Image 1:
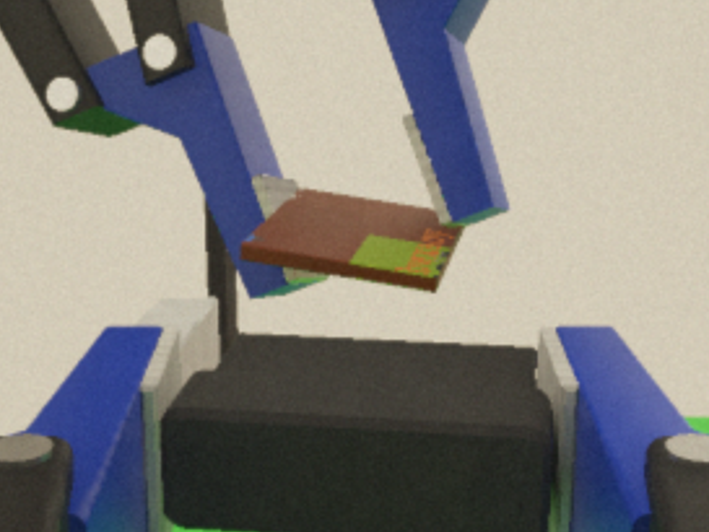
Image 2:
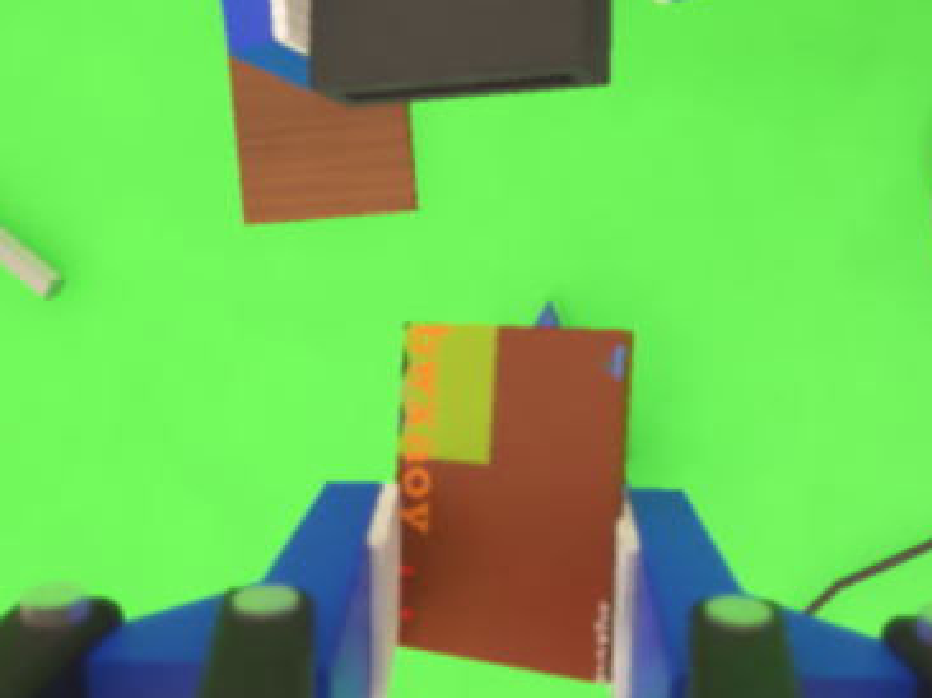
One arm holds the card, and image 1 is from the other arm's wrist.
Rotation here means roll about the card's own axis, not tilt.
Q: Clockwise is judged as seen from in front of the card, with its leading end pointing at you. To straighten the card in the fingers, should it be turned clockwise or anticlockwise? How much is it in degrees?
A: 30° anticlockwise
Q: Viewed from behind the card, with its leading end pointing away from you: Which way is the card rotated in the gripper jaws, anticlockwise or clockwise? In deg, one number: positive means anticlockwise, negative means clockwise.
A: +30
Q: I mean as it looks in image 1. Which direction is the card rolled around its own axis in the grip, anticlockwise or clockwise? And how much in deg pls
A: 30° clockwise
